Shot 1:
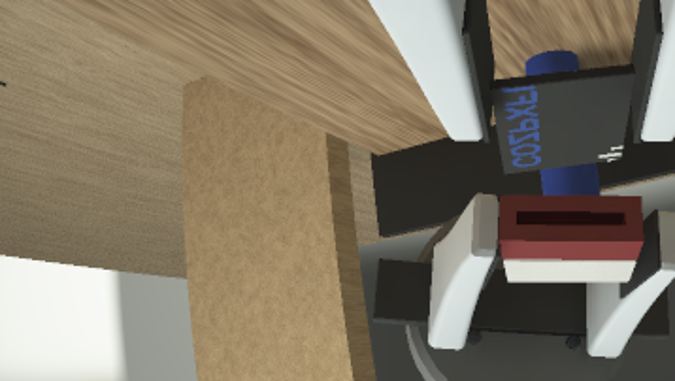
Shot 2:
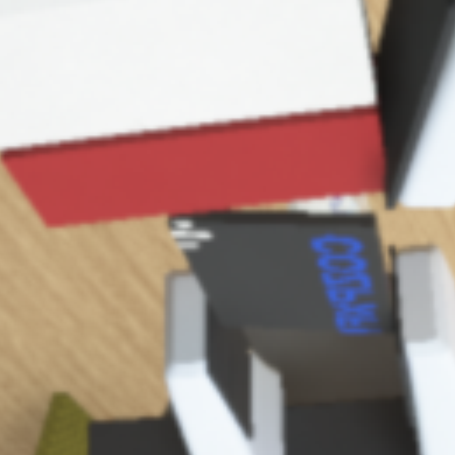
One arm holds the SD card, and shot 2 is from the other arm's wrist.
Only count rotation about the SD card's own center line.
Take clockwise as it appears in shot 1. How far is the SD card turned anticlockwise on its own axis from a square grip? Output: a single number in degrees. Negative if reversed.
8

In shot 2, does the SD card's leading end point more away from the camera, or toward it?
toward
